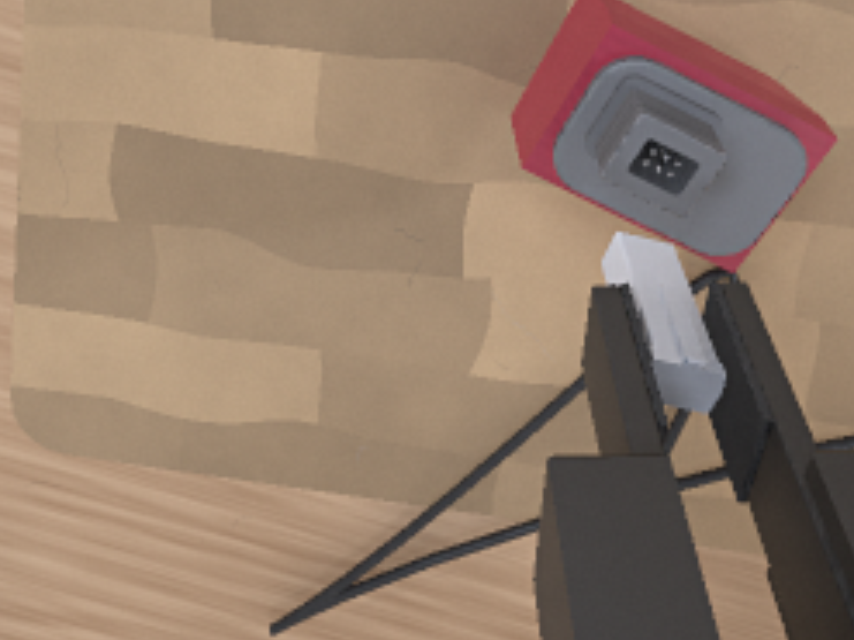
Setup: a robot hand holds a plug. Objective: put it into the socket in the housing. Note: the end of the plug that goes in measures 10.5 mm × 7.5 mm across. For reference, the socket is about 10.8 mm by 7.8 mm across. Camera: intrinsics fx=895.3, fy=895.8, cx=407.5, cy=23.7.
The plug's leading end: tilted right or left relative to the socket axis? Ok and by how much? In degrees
left, 3.4°
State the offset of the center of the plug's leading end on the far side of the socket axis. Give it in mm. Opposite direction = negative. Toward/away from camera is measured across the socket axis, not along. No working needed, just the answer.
6
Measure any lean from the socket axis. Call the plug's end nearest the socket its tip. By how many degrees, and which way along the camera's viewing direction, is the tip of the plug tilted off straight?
9.0° toward the camera
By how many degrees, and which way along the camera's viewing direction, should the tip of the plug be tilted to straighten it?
9.0° away from the camera
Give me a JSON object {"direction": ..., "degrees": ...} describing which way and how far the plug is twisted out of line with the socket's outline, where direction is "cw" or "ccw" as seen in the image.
{"direction": "ccw", "degrees": 9.0}
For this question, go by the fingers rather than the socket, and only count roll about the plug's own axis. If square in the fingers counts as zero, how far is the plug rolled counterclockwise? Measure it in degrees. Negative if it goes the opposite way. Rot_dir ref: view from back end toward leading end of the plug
-17.7
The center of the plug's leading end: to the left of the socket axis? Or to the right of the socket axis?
left
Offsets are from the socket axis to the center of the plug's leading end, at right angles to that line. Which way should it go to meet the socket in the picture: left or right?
Right
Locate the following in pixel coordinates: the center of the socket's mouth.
(663, 167)
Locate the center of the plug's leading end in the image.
(636, 253)
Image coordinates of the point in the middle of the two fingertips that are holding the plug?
(660, 322)
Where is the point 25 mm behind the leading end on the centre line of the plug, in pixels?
(677, 374)
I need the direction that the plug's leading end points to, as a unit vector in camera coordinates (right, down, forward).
[0.00, -0.46, 0.89]
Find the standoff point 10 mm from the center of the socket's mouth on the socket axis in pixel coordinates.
(673, 196)
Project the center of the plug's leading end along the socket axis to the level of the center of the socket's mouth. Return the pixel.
(625, 205)
